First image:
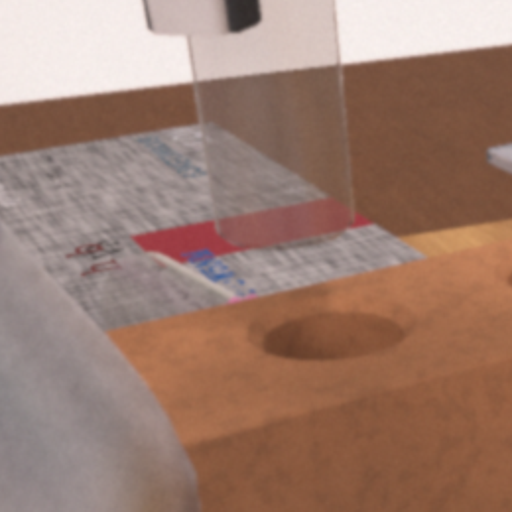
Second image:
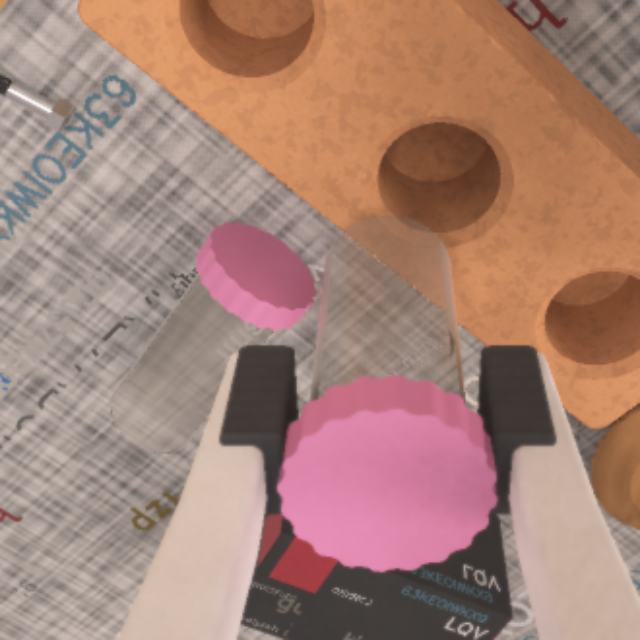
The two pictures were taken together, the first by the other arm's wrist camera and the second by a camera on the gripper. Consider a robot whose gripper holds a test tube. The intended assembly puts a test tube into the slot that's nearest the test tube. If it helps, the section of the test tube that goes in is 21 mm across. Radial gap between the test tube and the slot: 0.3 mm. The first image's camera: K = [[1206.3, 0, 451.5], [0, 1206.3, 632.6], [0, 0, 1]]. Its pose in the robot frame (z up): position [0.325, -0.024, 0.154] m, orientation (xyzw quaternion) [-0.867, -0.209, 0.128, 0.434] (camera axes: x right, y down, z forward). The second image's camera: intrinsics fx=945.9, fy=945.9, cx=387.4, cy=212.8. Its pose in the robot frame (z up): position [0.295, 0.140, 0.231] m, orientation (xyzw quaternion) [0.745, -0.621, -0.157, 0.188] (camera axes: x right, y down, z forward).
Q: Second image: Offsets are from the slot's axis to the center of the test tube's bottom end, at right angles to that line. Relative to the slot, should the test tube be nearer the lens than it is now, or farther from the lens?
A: Nearer
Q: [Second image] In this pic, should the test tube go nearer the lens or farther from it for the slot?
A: Nearer
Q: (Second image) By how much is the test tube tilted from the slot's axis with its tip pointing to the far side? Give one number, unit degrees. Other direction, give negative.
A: 0
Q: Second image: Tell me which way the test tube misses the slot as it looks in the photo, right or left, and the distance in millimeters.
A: Left, 9.5 millimeters
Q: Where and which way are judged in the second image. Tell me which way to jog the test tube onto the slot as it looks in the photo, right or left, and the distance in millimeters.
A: Right, 9.5 millimeters
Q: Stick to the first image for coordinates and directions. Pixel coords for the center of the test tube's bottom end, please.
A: (286, 229)
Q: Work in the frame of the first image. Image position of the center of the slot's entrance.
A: (332, 325)
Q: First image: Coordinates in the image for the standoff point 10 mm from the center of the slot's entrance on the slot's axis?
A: (325, 260)
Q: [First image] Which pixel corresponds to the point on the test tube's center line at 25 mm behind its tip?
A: (264, 50)
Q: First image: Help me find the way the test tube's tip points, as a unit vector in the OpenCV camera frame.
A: [0.04, 0.81, 0.59]
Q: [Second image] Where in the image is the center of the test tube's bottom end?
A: (387, 267)
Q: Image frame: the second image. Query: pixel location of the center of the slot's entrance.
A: (439, 184)
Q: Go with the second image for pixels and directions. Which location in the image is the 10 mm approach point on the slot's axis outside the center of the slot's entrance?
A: (442, 212)
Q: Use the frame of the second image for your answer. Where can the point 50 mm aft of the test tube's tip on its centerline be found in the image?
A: (387, 484)
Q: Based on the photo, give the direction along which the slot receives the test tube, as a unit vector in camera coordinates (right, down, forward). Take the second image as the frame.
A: [0.00, -0.47, 0.88]
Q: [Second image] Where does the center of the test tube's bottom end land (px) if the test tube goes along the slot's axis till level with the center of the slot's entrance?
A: (387, 235)
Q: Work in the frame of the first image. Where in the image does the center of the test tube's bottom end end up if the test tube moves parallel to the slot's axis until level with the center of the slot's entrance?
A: (295, 299)
